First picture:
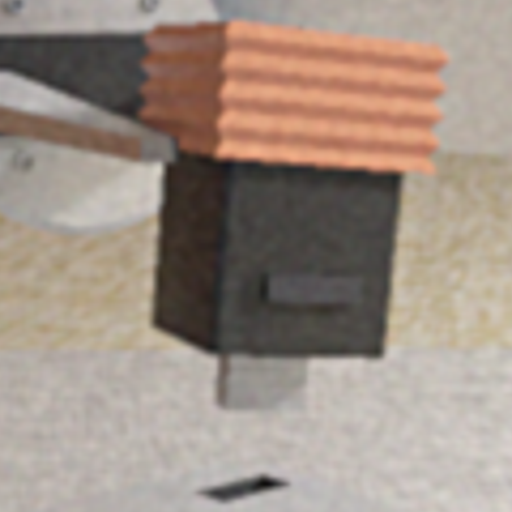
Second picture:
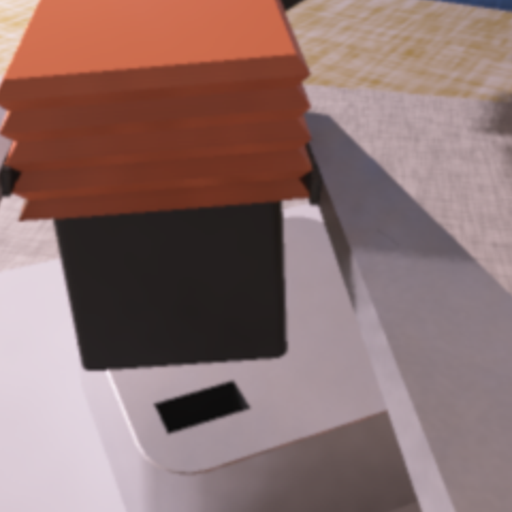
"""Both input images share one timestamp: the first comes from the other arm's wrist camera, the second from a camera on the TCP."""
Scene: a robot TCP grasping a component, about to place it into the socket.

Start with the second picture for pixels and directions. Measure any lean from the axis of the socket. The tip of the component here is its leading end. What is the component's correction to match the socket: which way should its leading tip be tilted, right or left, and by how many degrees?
Left, 5 degrees

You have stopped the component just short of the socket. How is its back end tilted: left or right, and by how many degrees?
Left, 5°

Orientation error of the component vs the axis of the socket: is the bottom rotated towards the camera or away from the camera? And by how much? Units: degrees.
3 degrees away

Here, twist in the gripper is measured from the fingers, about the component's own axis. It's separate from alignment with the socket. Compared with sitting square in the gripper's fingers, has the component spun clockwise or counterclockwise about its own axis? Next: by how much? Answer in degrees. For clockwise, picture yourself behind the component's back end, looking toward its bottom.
1 degree counterclockwise

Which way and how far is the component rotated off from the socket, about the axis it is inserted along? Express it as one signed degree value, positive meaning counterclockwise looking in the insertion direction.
-20°

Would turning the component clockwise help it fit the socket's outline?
No.
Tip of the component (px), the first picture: (259, 408)
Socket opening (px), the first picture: (243, 488)
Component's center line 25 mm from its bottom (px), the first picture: (271, 271)
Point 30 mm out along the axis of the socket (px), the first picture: (248, 327)
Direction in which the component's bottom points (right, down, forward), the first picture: [-0.09, 0.97, 0.20]
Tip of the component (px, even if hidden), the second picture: (187, 348)
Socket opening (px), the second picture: (202, 406)
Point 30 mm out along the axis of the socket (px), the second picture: (203, 280)
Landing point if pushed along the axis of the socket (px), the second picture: (188, 408)
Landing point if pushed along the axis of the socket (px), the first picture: (256, 485)
